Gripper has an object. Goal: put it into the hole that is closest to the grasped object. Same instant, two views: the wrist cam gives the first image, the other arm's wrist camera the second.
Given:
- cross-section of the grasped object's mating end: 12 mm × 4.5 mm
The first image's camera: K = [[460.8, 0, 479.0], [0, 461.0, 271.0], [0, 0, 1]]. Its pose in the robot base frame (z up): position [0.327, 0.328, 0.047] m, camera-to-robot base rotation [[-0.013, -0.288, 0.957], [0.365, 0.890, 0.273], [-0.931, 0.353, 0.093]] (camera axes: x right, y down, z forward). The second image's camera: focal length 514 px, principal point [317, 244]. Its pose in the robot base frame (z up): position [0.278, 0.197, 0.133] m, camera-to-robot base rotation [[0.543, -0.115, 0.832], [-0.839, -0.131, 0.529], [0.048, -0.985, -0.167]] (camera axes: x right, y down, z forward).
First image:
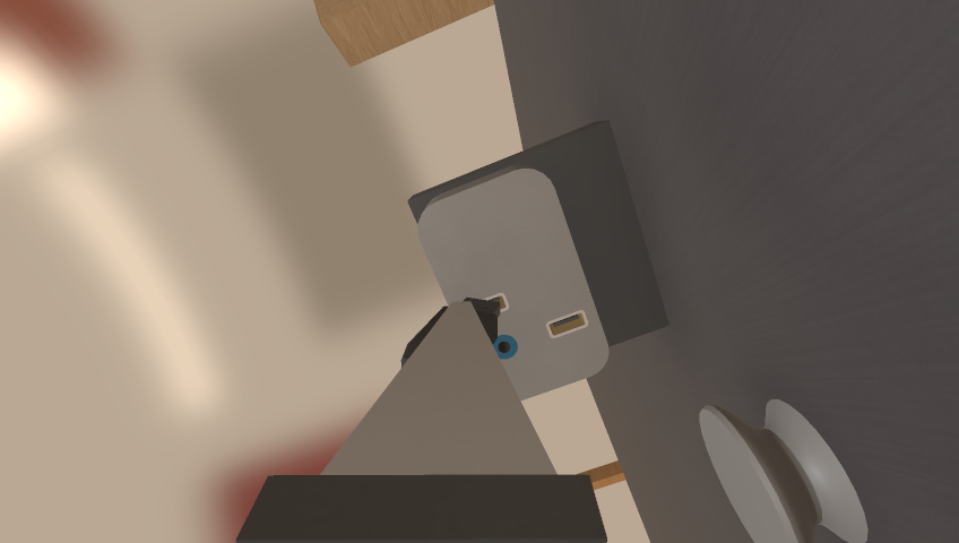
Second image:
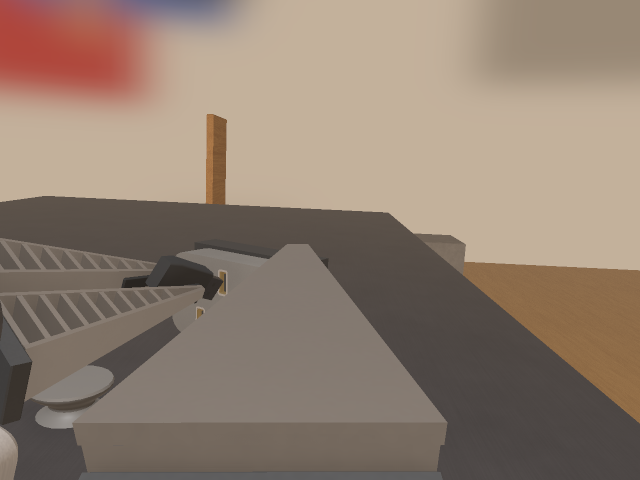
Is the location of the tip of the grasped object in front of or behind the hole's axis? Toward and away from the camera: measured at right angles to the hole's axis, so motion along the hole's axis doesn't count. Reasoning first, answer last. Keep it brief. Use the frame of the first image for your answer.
The first image: leading end at [483, 305], hole at [487, 307]
The second image: leading end at [215, 288], hole at [222, 282]
Let g be the gap along the axis, d the offset away from the first image's camera, and s the offset to the right in the first image
s ≈ -1.5 mm
In the first image it looks -0.7 mm out along the axis: 0.36 g + 0.93 d + 0.01 s = -0.7
In the second image it looks 4.4 mm out along the axis: 0.7 g + 0.56 d + 0.43 s = 4.4
Solving: g = 11.3 mm, d = -5.1 mm
=> In front
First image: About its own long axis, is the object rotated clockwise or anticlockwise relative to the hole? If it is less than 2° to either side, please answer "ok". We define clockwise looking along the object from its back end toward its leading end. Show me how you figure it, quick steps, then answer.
Across its leading end, its midline runs from [466, 302] to [500, 308]
Matched to the hole, that would run from [467, 309] to [499, 301]
So it's rolled about 22° clockwise
=> Clockwise
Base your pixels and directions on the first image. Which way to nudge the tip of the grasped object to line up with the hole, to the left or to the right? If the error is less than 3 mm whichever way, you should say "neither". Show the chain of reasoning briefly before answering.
Leading end at [483, 305], hole at [487, 307]
Gap along the axis ≈ 11.2 mm
Pushed straight in, it lands at [482, 294]
Its miss has a component of 4.2 px to the left
Scale that way ≈ 2.83 px/mm
Offset = 4.2 / 2.83 = 1.5 mm
=> neither
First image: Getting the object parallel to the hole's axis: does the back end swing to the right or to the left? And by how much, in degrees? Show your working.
Leading end at [483, 305]
10 mm back along its center line: [472, 319]
If it were straight, that would be at [483, 317]
The difference has a component of 11.6 px to the left
At about 3.25 px/mm, that's 11.6 / 3.25 = 3.6 mm
Its back end leans asin(3.6 / 10) = 21° that way, so its leading end points to the right
=> 21° right
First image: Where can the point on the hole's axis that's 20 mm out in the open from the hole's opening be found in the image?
[489, 330]
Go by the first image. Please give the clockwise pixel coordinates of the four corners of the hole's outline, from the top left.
[468, 307], [501, 295], [506, 307], [474, 319]
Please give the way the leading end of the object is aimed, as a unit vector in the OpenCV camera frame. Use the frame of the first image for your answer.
[0.34, -0.36, 0.87]
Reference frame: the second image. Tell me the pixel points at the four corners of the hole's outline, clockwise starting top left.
[219, 271], [226, 272], [225, 294], [219, 293]
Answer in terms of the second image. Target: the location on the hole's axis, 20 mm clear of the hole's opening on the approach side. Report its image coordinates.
[195, 289]
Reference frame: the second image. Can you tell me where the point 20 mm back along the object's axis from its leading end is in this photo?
[189, 281]
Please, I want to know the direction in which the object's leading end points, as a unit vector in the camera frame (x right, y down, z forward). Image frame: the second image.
[0.45, 0.24, 0.86]
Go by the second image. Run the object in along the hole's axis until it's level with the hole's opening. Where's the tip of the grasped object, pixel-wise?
[230, 284]
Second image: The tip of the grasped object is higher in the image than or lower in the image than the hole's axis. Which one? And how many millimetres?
2.0 mm lower
